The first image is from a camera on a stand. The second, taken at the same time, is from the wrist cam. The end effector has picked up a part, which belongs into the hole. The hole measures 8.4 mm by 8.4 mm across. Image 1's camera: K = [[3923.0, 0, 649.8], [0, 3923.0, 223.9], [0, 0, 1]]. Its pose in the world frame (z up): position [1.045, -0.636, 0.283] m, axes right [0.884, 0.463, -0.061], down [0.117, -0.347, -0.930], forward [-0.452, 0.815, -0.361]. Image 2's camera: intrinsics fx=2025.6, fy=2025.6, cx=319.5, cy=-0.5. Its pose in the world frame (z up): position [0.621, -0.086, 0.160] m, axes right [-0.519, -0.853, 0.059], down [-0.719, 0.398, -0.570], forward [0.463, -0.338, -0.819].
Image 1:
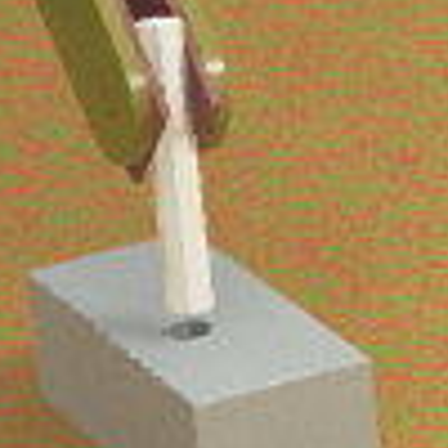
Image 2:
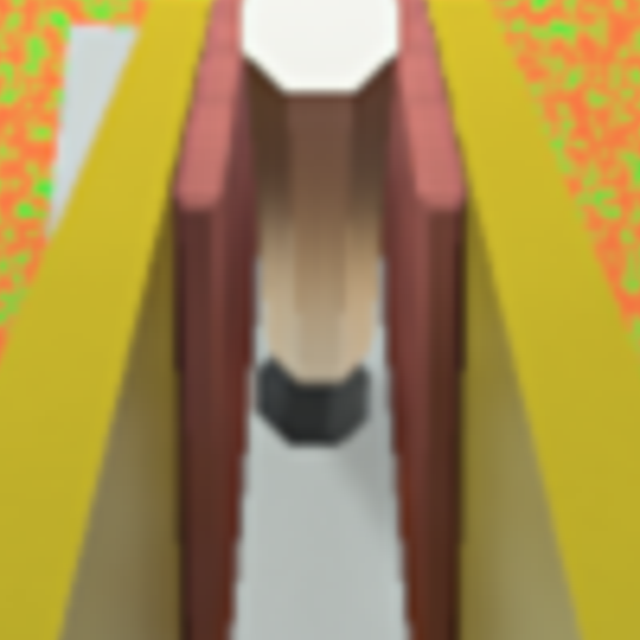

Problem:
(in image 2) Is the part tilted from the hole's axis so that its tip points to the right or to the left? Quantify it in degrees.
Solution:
Right, 2°

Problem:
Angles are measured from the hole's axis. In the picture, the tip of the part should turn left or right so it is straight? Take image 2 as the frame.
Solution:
left

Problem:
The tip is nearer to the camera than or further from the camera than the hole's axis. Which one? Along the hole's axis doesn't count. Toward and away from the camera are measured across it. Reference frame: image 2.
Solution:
Further

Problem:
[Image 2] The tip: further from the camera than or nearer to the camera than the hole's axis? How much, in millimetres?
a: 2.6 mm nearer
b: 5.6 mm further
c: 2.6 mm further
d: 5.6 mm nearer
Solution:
c

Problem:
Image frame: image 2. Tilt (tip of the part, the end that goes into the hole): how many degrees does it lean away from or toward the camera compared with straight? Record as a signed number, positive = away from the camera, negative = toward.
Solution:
9°

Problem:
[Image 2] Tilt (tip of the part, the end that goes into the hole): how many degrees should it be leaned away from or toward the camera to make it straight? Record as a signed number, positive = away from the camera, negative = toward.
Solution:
-9°
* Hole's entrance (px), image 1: x=188, y=330
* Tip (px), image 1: x=190, y=308
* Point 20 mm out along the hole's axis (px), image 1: x=175, y=223
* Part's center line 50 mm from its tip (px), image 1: x=157, y=23
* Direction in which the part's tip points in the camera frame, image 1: [0.09, 0.97, 0.21]
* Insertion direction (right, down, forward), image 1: [0.06, 0.93, 0.36]
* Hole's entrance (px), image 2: x=313, y=392
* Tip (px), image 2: x=320, y=329
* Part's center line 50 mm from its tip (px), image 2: x=320, y=24
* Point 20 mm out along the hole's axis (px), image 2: x=331, y=263
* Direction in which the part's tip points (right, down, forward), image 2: [0.00, 0.44, 0.90]
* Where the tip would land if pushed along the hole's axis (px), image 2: x=316, y=359
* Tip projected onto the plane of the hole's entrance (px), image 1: x=193, y=334
